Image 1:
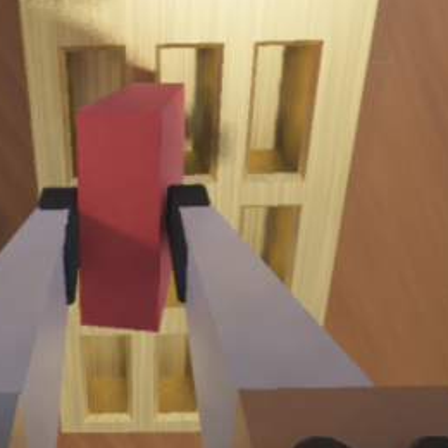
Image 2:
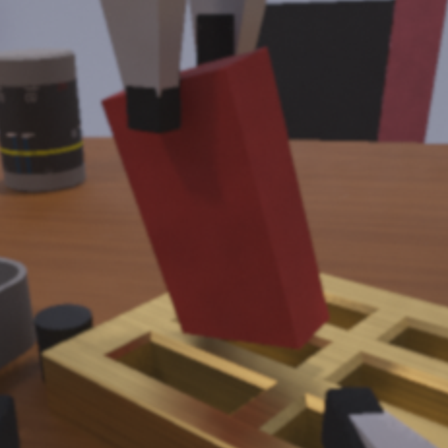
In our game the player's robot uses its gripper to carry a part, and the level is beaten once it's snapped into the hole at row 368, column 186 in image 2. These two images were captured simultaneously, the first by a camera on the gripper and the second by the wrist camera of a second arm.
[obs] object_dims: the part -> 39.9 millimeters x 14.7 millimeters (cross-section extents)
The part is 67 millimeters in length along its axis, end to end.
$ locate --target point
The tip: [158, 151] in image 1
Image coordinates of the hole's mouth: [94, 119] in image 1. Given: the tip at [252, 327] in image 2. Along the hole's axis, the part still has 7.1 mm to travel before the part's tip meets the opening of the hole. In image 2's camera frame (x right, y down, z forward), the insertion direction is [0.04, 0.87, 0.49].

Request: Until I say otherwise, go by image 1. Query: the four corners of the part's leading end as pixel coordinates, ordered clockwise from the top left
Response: [133, 82], [185, 82], [182, 217], [133, 215]
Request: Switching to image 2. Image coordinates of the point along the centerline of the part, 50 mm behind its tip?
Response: [198, 147]
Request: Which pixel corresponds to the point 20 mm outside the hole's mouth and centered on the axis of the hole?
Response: [184, 299]
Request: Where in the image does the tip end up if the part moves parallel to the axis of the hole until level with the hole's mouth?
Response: [251, 350]
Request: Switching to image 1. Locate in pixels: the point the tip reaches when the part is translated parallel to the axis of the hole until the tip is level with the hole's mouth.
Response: [157, 141]
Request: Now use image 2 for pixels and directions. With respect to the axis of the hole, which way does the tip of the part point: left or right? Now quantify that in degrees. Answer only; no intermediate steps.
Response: right, 17°
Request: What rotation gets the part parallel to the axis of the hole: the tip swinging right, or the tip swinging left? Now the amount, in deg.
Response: left, 17°
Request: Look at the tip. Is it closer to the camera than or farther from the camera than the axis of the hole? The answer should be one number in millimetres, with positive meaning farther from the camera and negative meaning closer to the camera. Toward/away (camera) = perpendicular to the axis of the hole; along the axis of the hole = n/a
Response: 9.9
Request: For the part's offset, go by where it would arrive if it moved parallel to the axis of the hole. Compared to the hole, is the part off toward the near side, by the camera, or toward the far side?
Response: Toward the far side, 9.9 mm.
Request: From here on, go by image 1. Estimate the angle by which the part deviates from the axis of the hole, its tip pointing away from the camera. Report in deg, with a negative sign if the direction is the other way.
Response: 13
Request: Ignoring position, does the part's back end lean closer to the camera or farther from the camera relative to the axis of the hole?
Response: closer
